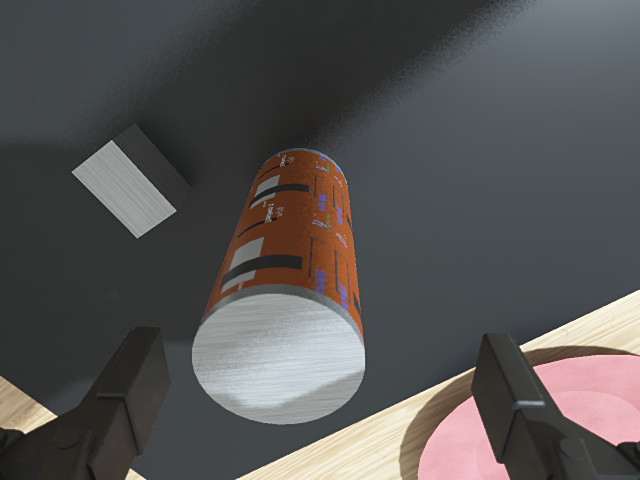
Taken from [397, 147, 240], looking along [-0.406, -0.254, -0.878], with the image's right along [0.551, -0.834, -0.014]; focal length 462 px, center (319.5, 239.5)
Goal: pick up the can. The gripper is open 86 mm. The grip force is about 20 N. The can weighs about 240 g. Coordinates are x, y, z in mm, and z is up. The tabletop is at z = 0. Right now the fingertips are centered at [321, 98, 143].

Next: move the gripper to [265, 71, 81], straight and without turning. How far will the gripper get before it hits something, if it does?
All the way
